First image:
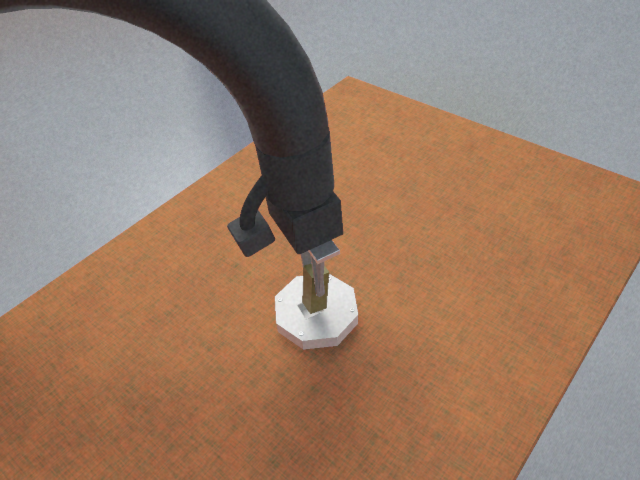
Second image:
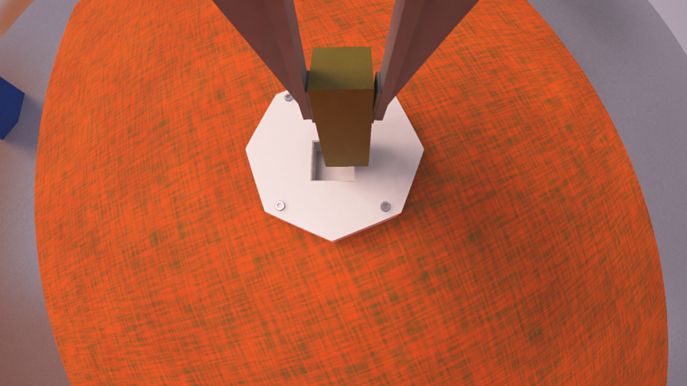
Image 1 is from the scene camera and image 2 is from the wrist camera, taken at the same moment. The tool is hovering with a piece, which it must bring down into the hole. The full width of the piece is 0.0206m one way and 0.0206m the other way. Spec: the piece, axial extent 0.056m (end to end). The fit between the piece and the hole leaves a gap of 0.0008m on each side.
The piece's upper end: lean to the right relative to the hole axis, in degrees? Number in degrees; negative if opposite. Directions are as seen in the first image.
6
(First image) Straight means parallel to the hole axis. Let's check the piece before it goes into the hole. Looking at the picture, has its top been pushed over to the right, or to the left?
Right
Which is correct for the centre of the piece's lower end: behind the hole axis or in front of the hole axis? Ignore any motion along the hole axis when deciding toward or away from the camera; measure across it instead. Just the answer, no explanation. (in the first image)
In front
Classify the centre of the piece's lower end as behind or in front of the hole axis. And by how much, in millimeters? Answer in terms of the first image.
In front, 5.8 mm
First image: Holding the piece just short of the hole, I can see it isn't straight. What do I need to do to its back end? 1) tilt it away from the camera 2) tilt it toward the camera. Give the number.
2
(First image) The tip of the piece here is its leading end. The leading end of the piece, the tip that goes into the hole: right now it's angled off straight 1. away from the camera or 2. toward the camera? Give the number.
2
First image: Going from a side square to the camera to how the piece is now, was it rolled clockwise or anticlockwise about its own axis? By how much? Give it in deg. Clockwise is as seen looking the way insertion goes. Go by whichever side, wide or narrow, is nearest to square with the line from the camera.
Anticlockwise, 30 deg
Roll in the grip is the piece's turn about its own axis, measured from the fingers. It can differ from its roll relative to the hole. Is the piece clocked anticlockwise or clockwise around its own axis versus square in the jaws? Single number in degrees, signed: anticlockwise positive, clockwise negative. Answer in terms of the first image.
0
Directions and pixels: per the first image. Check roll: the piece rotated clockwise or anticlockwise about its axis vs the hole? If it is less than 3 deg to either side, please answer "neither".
neither
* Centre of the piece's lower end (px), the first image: (314, 305)
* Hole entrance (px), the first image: (310, 307)
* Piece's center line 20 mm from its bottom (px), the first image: (315, 292)
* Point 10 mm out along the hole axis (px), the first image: (309, 302)
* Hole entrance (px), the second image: (333, 160)
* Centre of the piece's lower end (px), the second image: (347, 148)
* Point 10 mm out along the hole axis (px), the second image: (332, 153)
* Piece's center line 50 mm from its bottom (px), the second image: (342, 78)
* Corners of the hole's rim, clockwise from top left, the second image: (313, 141), (354, 141), (354, 180), (311, 180)
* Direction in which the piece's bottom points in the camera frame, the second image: [0.05, 0.34, 0.94]
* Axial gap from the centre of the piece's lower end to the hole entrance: 11.8 mm
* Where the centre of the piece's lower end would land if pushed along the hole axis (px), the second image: (347, 156)
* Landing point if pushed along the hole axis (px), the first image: (314, 311)
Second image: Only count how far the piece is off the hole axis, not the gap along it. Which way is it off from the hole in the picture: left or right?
Right
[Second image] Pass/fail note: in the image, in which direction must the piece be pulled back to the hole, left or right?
Left
